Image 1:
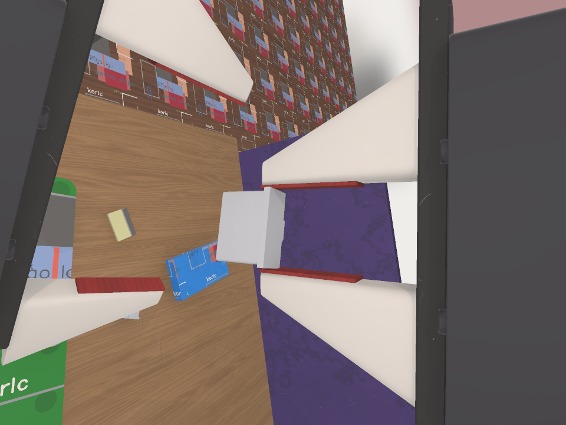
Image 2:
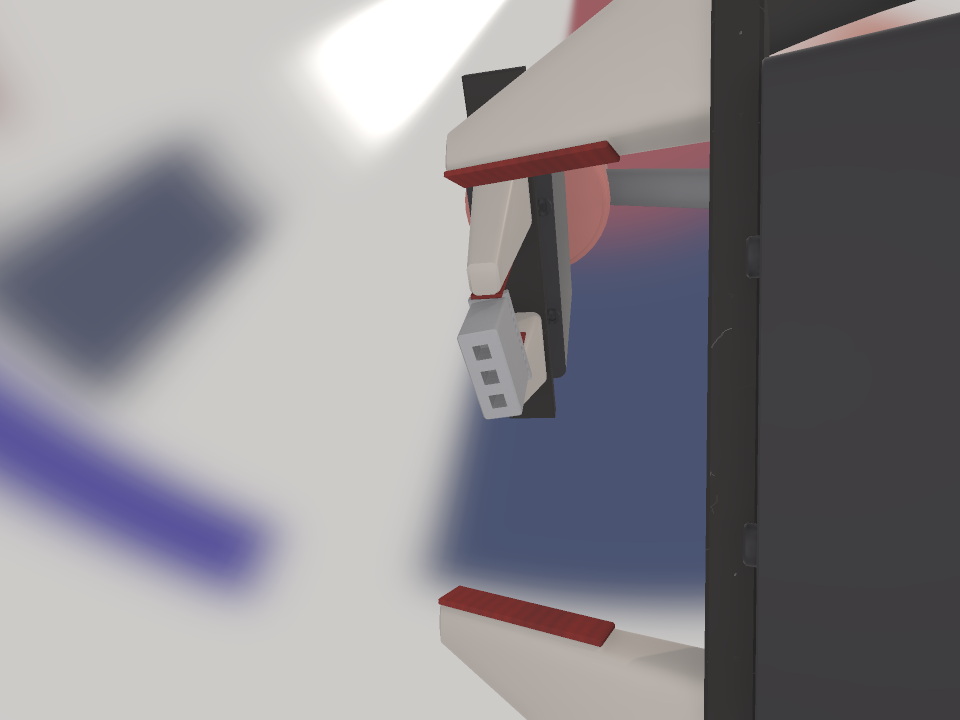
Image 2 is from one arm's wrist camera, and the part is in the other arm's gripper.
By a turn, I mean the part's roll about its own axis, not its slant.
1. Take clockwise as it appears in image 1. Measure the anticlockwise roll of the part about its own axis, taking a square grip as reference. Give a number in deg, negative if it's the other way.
-8
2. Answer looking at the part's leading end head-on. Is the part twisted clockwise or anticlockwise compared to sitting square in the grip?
anticlockwise
